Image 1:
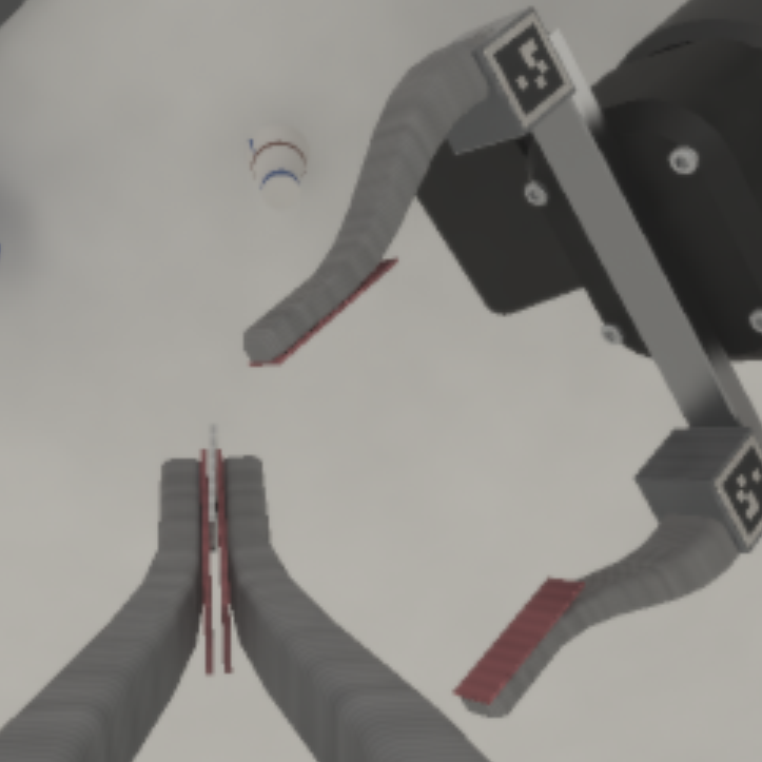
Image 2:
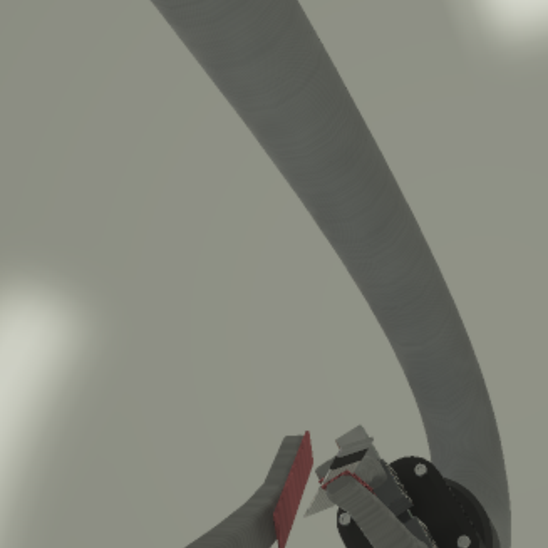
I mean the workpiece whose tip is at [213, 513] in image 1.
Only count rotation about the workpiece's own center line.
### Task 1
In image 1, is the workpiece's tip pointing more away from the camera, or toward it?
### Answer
Away

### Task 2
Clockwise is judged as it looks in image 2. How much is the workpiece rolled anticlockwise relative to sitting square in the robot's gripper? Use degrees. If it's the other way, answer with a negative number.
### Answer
3
